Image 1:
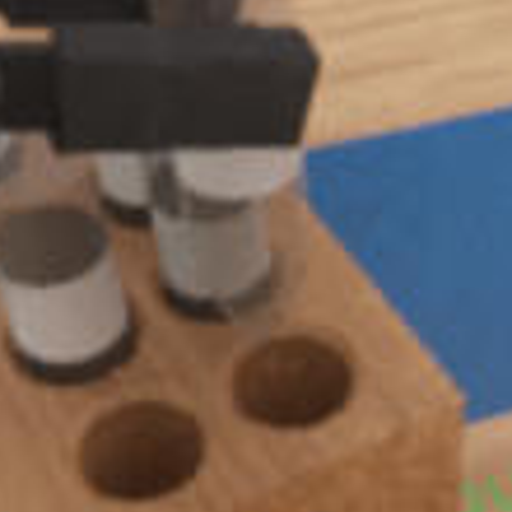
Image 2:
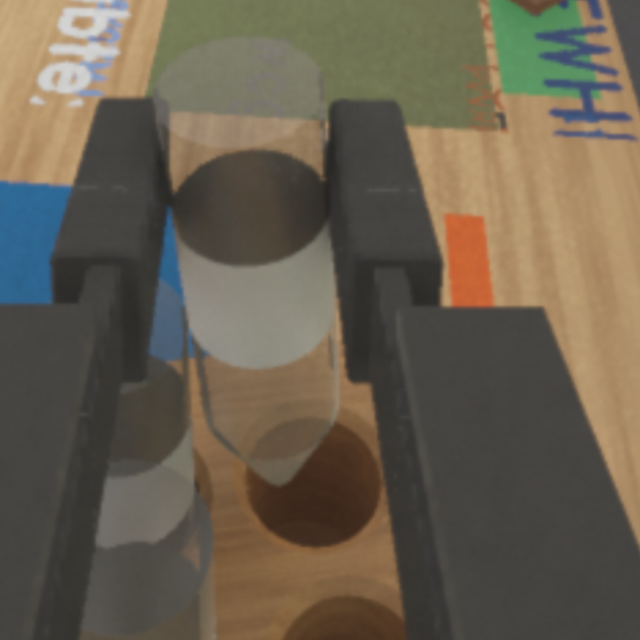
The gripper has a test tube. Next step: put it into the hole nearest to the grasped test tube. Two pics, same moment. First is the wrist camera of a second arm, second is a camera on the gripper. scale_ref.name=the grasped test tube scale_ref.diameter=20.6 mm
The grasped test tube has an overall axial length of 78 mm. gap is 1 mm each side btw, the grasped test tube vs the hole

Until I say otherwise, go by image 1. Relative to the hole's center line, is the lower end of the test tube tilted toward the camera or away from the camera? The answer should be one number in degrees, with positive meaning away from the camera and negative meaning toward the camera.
-5

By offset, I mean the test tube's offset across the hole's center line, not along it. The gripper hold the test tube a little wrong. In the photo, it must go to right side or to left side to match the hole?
Right side

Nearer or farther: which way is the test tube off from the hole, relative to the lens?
Farther

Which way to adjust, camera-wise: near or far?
Near.
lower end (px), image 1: x=259, y=334
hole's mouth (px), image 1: x=290, y=374
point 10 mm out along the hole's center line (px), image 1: x=286, y=338
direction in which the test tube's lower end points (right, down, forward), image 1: [0.00, 0.72, 0.69]
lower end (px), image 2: x=278, y=469
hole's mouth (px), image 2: x=313, y=472
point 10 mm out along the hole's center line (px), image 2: x=316, y=437
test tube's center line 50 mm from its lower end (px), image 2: x=255, y=250
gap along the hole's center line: 6.4 mm
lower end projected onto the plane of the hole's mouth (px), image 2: x=277, y=492
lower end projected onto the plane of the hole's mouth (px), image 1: x=262, y=357

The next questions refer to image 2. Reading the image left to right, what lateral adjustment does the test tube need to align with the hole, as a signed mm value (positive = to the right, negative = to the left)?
+5.7 mm
